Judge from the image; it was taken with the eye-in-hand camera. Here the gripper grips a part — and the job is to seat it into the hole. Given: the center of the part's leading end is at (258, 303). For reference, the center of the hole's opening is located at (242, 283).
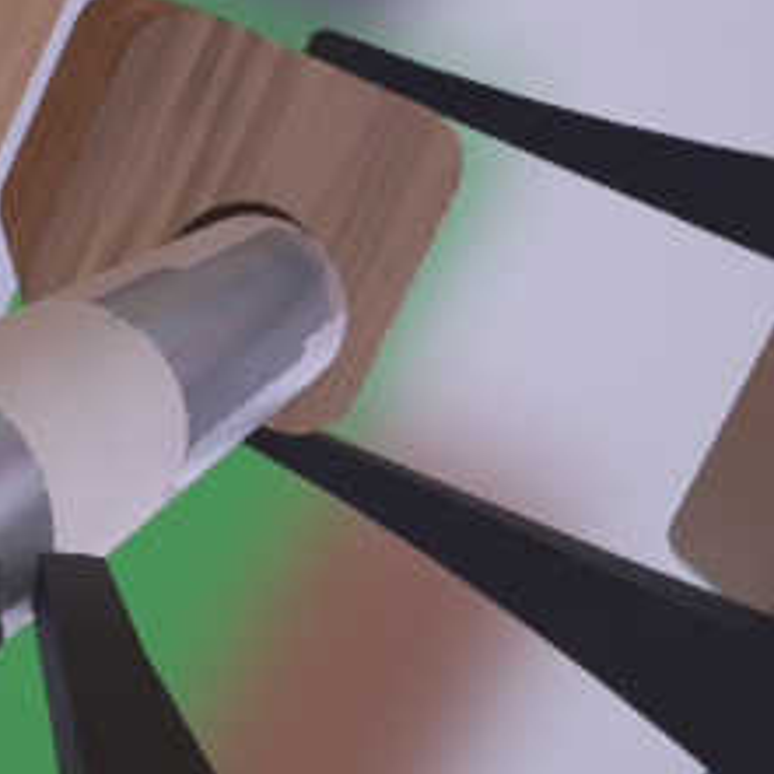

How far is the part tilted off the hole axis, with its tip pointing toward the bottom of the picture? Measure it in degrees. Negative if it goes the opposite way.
2
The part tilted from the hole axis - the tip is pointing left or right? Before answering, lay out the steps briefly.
Tip at (258, 303)
50 mm back along its center line: (66, 422)
If it were straight, that would be at (404, 467)
The difference has a component of 321.2 px left
At about 13.0 px/mm, that's 321.2 / 13.0 = 24.7 mm
Its back end leans asin(24.7 / 50) = 30° that way, so its tip points right
=> Right
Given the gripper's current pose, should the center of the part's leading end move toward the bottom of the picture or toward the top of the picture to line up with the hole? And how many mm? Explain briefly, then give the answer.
Tip at (258, 303), hole at (242, 283)
Gap along the axis ≈ 18.7 mm
Pushed straight in, it lands at (224, 264)
Its miss has a component of 19.2 px toward the top of the picture
Scale that way ≈ 8.26 px/mm
Offset = 19.2 / 8.26 = 2.3 mm
=> Down, 2.3 mm
